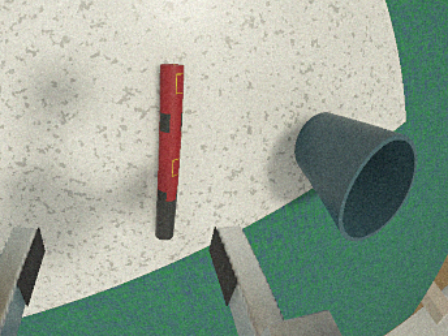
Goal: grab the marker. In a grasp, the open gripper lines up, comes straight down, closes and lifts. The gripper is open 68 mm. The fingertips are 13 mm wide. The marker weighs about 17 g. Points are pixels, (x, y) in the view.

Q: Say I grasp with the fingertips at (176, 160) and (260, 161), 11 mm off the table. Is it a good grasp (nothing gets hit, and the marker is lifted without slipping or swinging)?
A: No.
